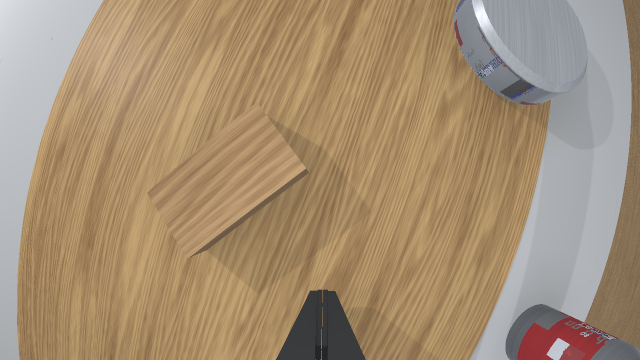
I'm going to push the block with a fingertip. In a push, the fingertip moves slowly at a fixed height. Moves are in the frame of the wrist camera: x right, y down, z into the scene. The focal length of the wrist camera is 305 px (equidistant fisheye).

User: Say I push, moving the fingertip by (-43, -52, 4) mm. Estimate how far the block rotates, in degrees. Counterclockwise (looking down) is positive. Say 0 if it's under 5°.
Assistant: 0

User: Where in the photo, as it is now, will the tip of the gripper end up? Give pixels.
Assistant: (230, 186)
